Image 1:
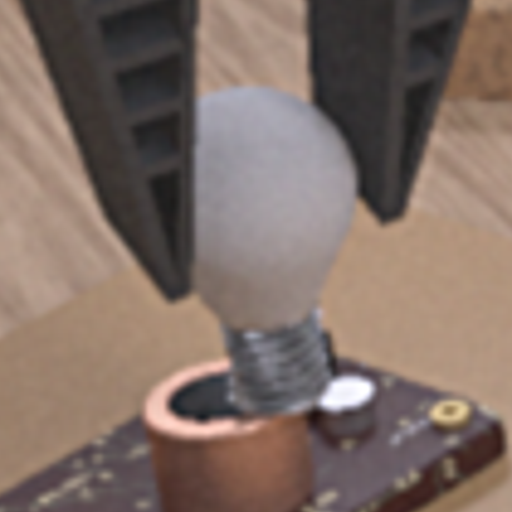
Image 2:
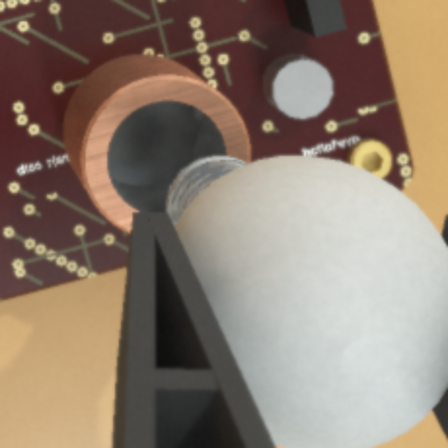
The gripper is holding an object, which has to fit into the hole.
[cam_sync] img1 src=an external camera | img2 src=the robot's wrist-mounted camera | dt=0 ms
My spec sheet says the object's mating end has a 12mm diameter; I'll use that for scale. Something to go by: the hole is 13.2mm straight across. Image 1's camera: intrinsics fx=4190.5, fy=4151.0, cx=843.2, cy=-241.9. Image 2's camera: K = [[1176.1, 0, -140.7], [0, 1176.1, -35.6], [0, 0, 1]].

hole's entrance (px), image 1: (220, 396)
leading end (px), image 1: (282, 394)
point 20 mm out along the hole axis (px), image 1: (194, 247)
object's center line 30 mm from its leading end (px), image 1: (244, 168)
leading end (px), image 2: (217, 205)
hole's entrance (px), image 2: (166, 159)
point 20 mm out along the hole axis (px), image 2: (219, 216)
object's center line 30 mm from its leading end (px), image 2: (319, 314)
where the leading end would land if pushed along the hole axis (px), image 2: (217, 205)
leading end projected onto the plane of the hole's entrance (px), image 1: (283, 395)
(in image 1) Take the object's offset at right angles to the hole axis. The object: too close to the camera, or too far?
Too close
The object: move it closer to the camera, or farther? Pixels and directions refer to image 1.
Farther
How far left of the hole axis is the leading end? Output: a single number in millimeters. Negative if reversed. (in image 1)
-7.2
